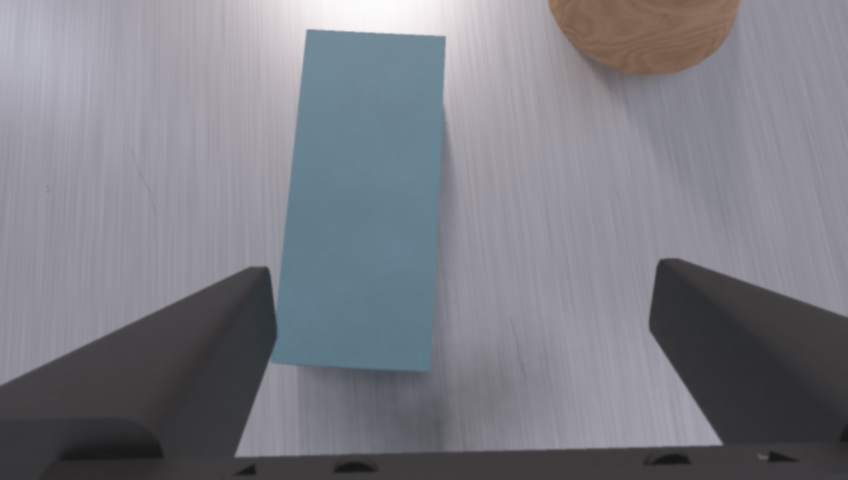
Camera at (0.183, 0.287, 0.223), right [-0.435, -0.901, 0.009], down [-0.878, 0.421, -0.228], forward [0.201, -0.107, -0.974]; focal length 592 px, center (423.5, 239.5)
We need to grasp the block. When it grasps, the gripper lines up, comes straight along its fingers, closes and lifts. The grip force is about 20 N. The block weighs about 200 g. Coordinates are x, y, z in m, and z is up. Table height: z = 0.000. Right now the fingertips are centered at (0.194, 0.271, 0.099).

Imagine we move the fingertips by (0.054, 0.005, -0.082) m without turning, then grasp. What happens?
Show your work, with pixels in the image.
Open fingertips: (256, 202) and (477, 198)
Their height above the table: 0.017 m
Way in: clear.
The fingers overlap it by 0.034 m from their tips.
Width at the pads: 0.050 m
Once gripped, the pads press on it head-on.
Weight: about 200 g
Center of mass: (369, 206)
The pads can hold that.
Answer: It's held firmly, and lifts cleanly.

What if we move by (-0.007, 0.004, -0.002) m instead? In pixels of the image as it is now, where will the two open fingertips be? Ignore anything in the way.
(271, 344) and (648, 336)

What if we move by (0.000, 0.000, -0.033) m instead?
(303, 317) and (605, 311)

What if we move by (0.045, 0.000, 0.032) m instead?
(130, 45) and (592, 38)

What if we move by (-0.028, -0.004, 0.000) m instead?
(344, 416) and (737, 407)
